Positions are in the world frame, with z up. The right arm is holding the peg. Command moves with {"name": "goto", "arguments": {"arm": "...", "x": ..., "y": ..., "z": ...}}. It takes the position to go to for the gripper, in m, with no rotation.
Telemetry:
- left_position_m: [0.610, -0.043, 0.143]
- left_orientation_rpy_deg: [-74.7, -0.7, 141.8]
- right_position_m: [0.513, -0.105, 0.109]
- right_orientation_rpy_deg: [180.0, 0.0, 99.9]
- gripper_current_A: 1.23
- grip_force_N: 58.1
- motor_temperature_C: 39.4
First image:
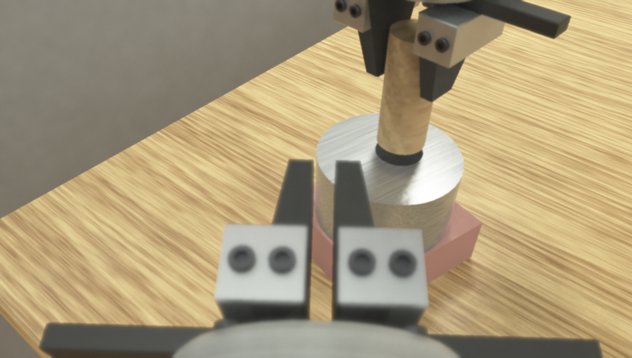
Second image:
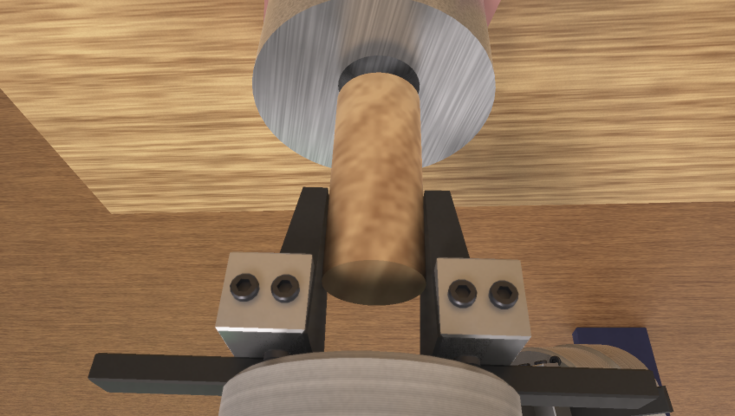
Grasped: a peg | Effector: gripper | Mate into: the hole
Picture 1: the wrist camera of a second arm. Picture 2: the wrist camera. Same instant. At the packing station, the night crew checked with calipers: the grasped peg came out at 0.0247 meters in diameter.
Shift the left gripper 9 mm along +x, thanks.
{"name": "goto", "arguments": {"arm": "left", "x": 0.619, "y": -0.043, "z": 0.143}}
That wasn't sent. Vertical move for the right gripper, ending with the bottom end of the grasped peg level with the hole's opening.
{"name": "goto", "arguments": {"arm": "right", "x": 0.513, "y": -0.105, "z": 0.102}}
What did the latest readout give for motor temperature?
39.4 C
